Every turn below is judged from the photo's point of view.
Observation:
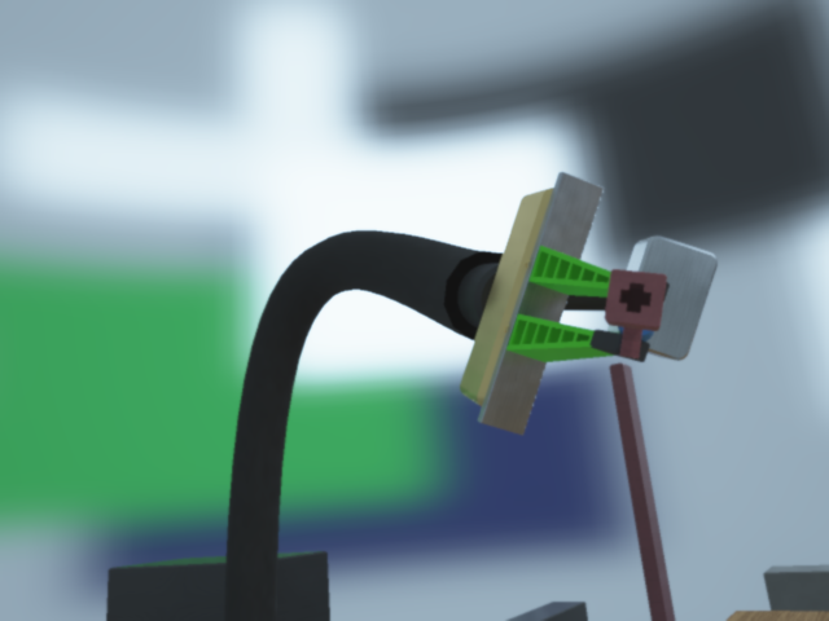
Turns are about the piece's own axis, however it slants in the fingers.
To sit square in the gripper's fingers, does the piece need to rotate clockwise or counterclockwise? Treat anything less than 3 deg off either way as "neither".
clockwise
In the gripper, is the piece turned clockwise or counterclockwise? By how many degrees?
counterclockwise, 9.7 deg
